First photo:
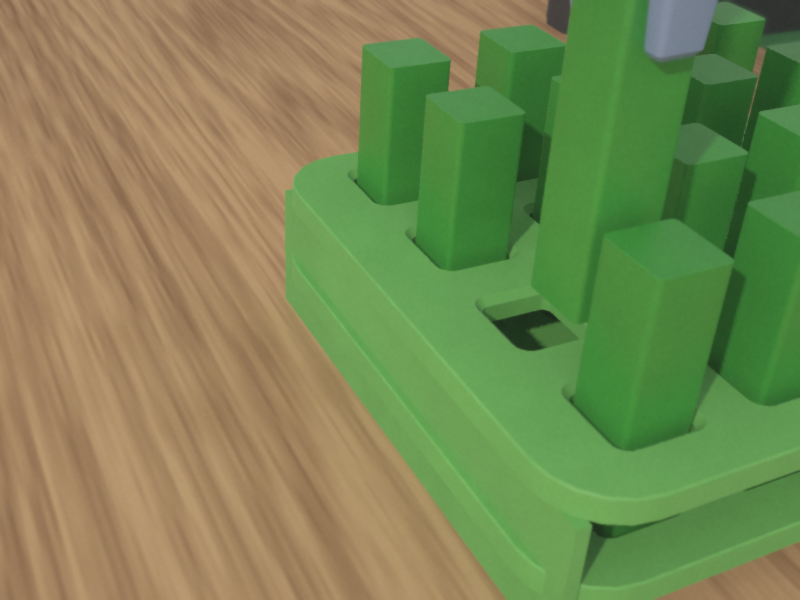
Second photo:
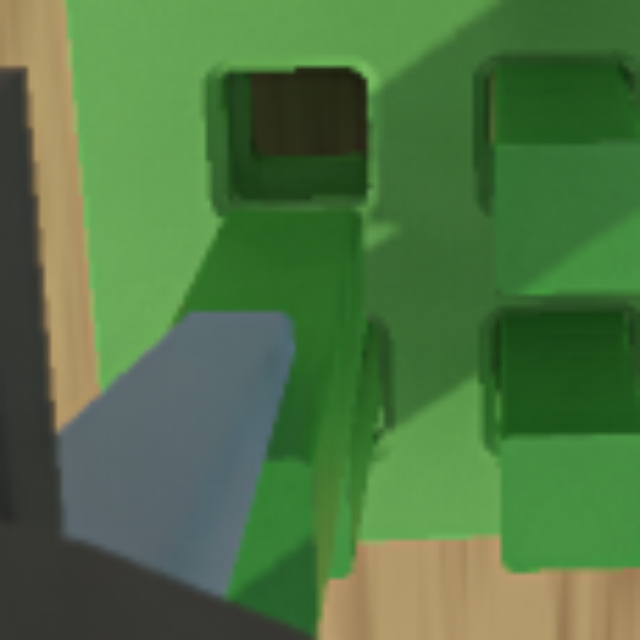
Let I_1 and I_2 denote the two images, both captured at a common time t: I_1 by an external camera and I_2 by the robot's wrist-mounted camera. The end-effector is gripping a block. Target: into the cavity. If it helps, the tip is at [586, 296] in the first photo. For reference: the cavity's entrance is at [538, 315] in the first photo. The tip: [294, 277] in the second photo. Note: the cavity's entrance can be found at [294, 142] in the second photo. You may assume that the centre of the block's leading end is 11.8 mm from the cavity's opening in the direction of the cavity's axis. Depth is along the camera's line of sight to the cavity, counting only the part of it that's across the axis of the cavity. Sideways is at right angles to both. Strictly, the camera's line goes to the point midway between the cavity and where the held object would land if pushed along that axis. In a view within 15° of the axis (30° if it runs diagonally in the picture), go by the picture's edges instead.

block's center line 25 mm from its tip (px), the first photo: [607, 173]

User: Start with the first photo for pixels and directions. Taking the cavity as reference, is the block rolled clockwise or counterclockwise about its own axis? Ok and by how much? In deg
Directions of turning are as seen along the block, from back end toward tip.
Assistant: clockwise, 1°

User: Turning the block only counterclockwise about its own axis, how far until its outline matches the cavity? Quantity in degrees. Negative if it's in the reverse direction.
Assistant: +1
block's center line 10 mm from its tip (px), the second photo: [286, 304]
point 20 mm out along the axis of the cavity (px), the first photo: [551, 228]
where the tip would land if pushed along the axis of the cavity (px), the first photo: [576, 348]
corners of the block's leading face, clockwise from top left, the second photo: [221, 211], [363, 209], [366, 341], [227, 344]
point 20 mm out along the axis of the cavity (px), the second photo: [273, 190]
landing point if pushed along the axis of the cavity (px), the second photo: [306, 244]

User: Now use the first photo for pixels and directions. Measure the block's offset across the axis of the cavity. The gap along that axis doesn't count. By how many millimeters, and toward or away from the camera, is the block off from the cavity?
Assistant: 9.4 mm toward the camera.

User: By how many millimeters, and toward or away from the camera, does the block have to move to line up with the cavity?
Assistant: 9.4 mm away from the camera.

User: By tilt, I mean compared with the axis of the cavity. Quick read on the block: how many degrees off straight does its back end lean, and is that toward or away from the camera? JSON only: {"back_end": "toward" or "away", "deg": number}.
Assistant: {"back_end": "away", "deg": 2}

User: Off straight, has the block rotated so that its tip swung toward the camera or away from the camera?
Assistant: Toward the camera
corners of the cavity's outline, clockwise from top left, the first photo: [479, 302], [550, 285], [598, 328], [524, 347]
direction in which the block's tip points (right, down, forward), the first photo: [-0.06, 0.86, 0.51]

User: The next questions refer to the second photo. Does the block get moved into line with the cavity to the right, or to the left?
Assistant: left

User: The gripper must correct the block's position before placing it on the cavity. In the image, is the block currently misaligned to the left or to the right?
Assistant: To the right
